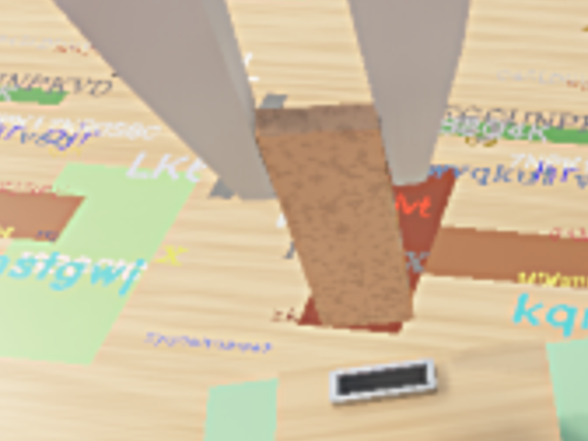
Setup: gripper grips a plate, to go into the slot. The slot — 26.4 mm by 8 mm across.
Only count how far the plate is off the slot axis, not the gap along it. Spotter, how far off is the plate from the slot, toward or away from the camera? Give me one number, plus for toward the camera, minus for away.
-6.8 mm
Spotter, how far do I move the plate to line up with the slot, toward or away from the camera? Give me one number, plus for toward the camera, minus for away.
+6.8 mm
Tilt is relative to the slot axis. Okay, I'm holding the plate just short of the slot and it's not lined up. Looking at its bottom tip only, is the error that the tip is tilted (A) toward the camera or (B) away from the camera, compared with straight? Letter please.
B
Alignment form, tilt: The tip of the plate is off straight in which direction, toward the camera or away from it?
The tip is off straight by 19° away from the camera.
